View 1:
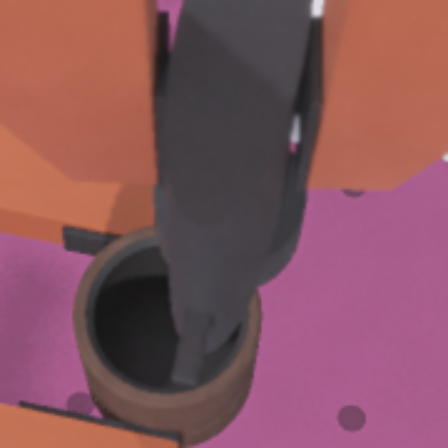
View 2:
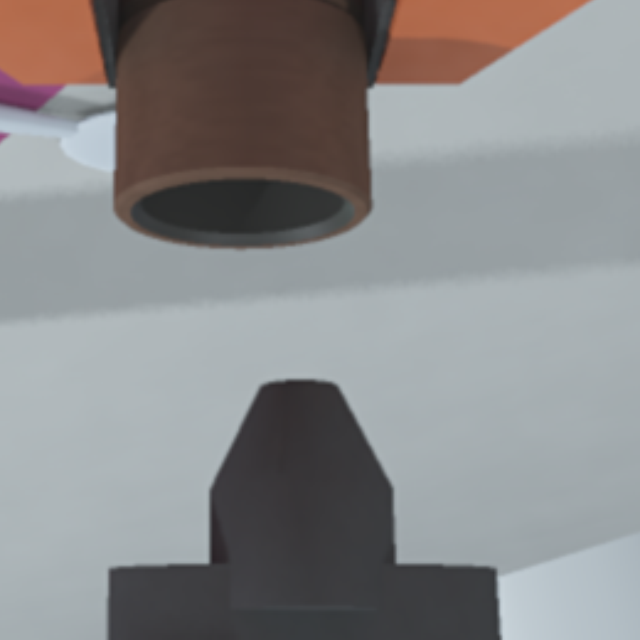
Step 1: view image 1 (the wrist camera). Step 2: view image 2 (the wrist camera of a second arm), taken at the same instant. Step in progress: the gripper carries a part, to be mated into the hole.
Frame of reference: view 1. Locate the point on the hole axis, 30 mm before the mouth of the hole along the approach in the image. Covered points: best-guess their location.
x=162, y=217

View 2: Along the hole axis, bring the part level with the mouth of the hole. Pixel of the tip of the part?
x=295, y=233

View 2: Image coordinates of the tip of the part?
x=298, y=387

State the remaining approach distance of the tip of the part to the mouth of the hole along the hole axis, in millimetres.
11.8 mm

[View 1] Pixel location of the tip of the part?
x=226, y=248

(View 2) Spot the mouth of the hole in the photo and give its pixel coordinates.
x=242, y=214

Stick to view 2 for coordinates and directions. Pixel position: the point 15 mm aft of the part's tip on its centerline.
x=303, y=599

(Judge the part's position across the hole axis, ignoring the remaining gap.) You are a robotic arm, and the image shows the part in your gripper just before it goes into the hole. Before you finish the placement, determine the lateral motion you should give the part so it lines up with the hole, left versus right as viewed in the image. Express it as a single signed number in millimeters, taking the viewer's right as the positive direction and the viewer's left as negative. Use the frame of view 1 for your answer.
-5.7 mm

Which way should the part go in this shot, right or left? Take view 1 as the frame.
It should go left.

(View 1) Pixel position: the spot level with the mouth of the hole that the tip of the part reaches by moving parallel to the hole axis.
x=223, y=283

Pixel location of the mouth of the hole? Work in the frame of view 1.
x=167, y=313

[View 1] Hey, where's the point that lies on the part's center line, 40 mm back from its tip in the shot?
x=238, y=77

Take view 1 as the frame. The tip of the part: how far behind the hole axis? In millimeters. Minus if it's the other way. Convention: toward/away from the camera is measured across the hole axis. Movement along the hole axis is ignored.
3.2
